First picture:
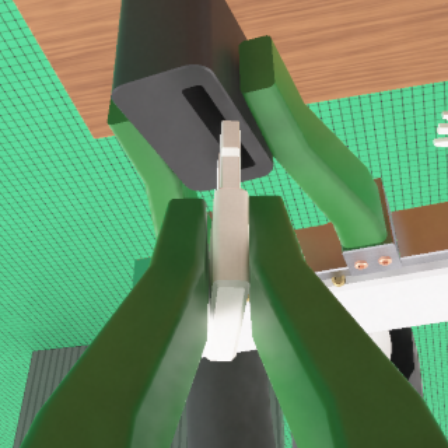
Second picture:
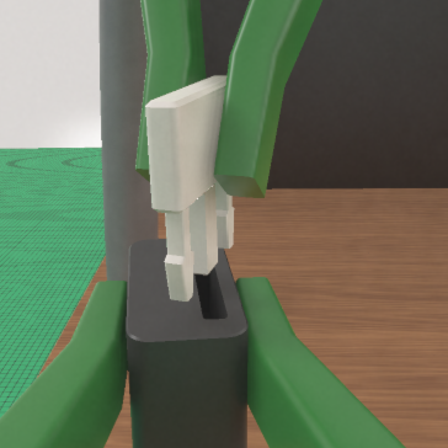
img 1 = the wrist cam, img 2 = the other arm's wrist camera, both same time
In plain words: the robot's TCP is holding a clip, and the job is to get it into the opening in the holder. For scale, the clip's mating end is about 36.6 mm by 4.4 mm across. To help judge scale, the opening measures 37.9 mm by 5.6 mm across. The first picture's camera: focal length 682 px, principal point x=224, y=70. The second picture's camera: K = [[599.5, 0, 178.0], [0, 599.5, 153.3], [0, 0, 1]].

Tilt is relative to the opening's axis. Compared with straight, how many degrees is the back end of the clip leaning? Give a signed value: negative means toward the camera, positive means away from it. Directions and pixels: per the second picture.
+2°
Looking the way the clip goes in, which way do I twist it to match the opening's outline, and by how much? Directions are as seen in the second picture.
Counterclockwise, 26°
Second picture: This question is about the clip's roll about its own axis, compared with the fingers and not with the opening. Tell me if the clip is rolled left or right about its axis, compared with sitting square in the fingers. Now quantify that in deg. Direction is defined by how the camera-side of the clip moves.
left, 5°
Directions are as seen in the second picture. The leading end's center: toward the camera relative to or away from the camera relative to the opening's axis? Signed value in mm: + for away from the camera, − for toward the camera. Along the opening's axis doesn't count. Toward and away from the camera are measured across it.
-6
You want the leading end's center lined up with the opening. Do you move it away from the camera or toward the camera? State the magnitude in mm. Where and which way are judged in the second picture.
away, 6 mm
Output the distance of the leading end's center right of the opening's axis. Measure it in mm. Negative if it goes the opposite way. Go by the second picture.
0
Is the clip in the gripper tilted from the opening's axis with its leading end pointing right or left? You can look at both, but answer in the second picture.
right
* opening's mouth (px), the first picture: x=221, y=130
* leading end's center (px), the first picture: x=226, y=160
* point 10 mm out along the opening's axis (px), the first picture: x=222, y=162
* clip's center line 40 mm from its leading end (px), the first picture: x=225, y=310
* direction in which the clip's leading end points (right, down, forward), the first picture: [0.01, -0.73, 0.68]
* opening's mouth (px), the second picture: x=206, y=278
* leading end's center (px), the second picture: x=204, y=268
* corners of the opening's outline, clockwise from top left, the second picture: x=189, y=247, x=209, y=246, x=228, y=318, x=203, y=319
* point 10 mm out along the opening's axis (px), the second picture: x=206, y=241
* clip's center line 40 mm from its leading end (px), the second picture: x=197, y=103
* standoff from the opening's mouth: 6 mm
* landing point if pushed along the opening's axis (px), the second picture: x=204, y=289
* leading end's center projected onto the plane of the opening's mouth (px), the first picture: x=225, y=143
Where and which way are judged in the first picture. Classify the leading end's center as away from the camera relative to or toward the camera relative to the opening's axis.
away
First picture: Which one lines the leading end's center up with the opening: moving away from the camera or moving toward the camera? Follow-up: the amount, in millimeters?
toward, 6 mm
